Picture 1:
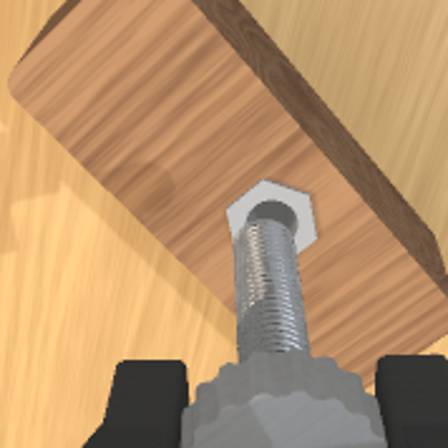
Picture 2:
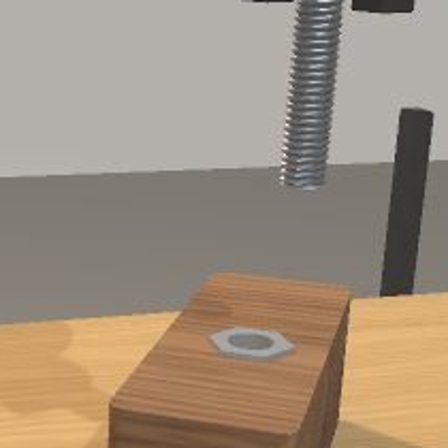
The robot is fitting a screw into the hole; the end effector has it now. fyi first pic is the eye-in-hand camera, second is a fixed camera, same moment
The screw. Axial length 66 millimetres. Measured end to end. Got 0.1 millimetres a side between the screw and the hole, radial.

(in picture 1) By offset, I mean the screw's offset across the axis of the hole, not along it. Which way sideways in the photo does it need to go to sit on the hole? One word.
right

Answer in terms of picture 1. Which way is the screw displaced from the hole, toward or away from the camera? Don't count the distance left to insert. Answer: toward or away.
toward

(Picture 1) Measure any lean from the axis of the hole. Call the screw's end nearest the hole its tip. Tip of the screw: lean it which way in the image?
Right

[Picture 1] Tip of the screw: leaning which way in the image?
Left

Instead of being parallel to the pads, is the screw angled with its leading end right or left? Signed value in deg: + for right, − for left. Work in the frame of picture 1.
-3

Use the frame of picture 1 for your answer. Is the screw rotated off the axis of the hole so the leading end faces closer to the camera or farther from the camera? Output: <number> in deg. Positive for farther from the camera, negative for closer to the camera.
-1
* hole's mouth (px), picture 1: [271, 224]
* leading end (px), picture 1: [264, 245]
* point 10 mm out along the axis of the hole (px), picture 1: [271, 244]
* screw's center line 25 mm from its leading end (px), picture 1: [270, 315]
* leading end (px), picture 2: [302, 185]
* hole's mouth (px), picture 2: [250, 341]
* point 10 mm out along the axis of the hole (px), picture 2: [253, 304]
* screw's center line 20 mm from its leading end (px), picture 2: [309, 107]
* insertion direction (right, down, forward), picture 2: [-0.02, 0.95, 0.31]
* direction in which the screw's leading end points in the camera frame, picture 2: [-0.02, 0.93, 0.36]
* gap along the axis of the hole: 39.6 mm
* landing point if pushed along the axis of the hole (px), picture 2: [289, 331]
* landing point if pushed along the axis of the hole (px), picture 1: [264, 165]
